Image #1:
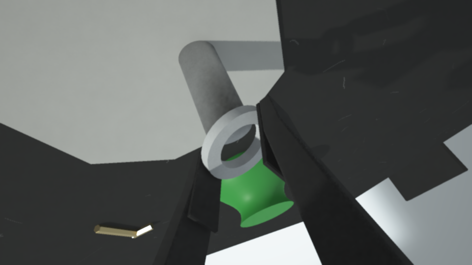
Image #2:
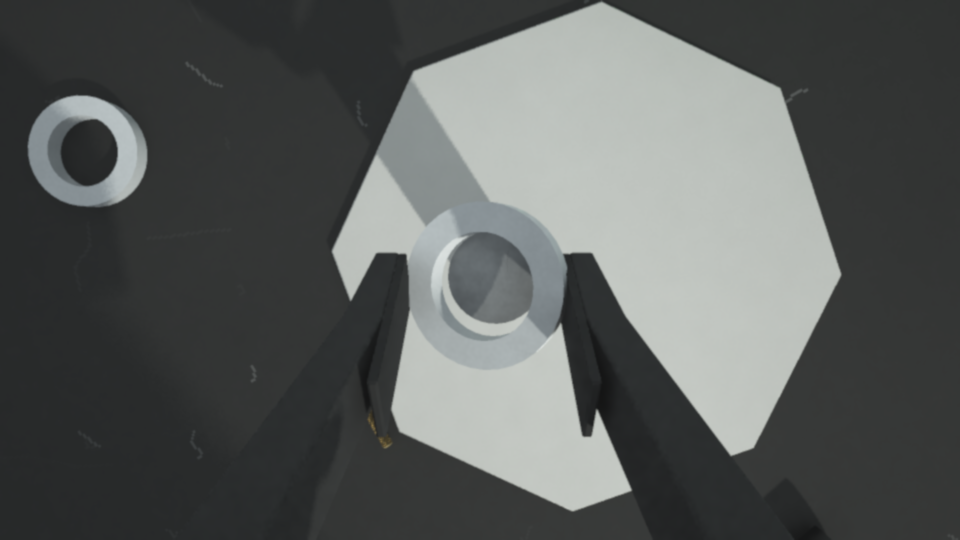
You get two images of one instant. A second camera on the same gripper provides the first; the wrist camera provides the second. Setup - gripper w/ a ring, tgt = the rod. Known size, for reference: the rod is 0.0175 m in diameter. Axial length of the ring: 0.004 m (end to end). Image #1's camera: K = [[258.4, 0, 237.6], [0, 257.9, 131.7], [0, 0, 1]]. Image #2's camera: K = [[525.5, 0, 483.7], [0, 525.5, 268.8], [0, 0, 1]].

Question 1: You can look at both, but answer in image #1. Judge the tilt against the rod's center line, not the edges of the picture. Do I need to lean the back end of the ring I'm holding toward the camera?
No.

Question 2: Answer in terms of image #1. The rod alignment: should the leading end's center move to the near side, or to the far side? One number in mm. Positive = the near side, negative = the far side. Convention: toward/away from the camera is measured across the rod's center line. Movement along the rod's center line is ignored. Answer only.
-1.4

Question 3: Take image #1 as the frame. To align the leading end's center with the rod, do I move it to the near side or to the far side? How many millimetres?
far side, 1.4 mm

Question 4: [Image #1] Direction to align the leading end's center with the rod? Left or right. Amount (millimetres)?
left, 0.6 mm

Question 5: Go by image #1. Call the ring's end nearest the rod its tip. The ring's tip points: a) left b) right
a
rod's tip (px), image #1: (230, 131)
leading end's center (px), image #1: (235, 140)
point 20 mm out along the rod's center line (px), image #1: (251, 178)
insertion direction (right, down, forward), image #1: [-0.36, -0.79, 0.50]
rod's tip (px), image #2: (495, 276)
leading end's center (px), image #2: (489, 283)
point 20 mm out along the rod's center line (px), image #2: (498, 285)
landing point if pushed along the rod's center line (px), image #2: (489, 281)
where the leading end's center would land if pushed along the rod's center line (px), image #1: (230, 128)

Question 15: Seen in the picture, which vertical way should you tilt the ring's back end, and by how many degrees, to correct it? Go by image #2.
Up, 2°

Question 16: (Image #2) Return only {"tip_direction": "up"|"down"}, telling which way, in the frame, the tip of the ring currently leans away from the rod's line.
{"tip_direction": "up"}

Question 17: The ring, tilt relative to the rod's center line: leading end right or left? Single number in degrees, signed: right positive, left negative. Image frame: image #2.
21

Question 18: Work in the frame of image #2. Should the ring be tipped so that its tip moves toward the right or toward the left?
Its tip should move toward the left.
